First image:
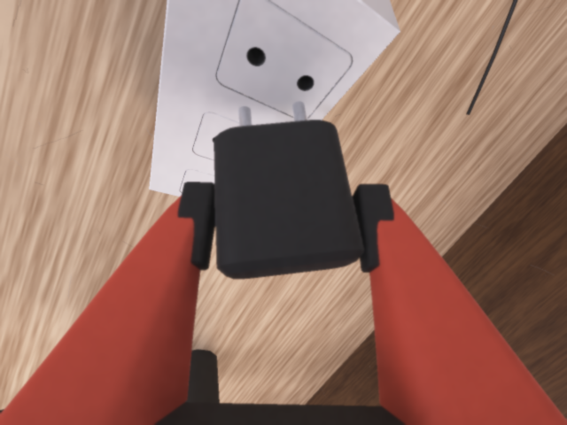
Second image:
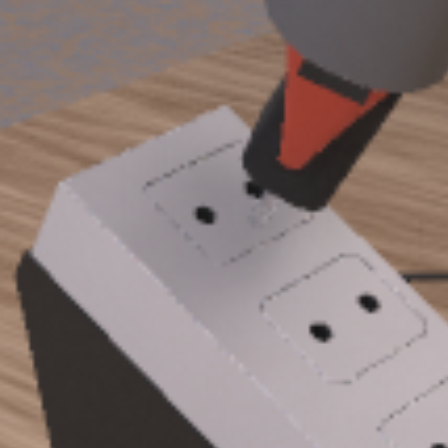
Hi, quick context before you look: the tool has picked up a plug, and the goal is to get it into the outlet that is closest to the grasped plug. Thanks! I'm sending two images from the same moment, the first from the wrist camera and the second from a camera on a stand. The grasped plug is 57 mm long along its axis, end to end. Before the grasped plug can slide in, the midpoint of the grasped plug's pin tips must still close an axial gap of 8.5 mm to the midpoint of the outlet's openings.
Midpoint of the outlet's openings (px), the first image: (282, 70)
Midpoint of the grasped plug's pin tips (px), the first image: (271, 107)
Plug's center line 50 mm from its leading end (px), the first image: (288, 246)
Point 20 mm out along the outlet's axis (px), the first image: (280, 113)
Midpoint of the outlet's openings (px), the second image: (230, 201)
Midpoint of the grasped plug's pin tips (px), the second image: (263, 201)
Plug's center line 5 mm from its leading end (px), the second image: (272, 188)
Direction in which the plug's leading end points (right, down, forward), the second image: [-0.54, 0.70, 0.47]
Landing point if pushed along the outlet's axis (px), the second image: (253, 222)
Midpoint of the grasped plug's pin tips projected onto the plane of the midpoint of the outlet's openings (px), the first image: (272, 90)

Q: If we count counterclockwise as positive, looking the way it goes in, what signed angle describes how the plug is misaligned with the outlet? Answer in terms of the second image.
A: 29°

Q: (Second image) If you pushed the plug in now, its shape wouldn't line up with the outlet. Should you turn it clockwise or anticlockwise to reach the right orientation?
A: Turn it clockwise.

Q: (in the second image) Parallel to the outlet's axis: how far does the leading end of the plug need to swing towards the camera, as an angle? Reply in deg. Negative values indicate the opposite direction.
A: -8

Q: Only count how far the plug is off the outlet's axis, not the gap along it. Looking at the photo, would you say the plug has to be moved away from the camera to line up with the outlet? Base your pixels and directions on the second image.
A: Yes

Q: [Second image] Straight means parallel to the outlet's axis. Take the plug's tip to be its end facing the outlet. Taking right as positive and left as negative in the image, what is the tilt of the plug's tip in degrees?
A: -7°

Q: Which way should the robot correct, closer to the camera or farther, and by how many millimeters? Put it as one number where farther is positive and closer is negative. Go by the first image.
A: -7.9 mm

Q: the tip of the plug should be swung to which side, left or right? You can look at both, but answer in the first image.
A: right
